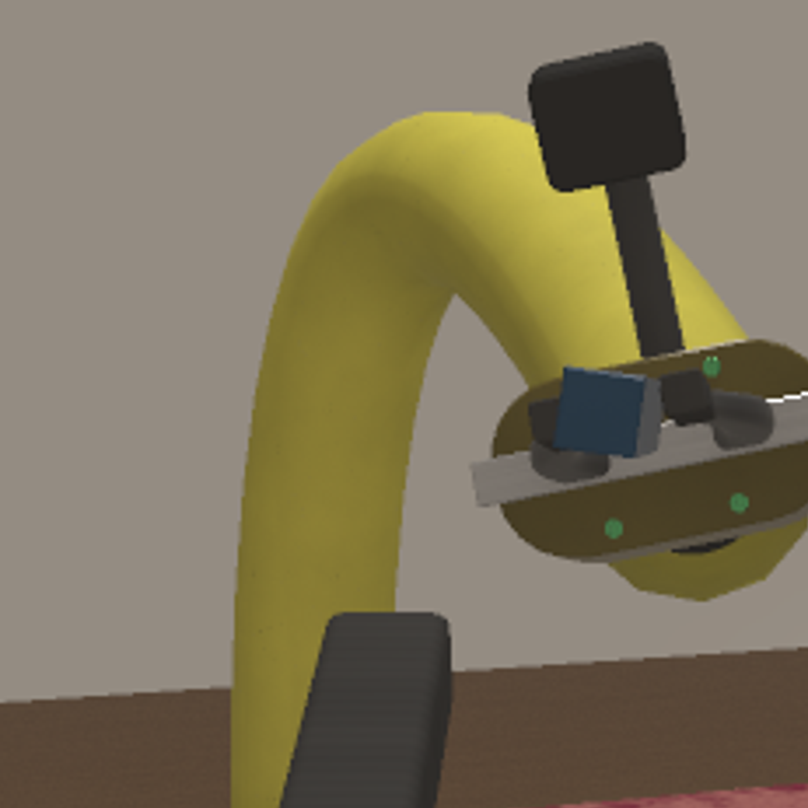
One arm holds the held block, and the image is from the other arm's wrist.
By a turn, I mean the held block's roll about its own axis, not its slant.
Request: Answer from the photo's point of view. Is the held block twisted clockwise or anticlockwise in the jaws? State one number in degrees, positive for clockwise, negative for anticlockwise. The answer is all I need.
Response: 20
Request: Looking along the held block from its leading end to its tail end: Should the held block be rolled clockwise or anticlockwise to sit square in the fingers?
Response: anticlockwise
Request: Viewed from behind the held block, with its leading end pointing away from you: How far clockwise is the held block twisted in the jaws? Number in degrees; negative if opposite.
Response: -20
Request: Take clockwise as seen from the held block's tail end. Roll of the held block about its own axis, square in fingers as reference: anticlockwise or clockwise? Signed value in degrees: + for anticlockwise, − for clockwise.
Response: 20
